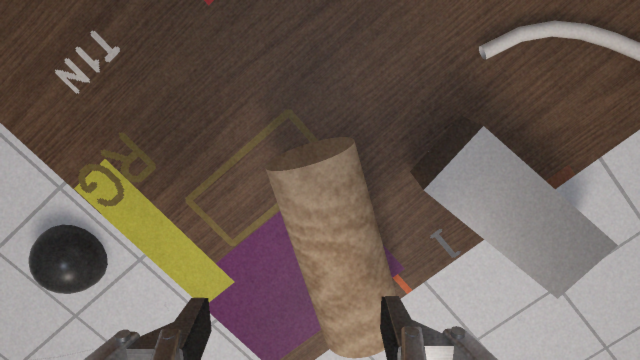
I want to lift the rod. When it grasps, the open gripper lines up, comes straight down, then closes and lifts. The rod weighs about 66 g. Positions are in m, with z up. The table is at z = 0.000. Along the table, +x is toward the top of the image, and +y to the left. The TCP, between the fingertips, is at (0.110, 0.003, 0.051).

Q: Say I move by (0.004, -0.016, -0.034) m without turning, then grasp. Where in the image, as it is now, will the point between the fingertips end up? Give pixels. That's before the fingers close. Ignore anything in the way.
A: (332, 262)

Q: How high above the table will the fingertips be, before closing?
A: 0.017 m

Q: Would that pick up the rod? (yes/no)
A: yes
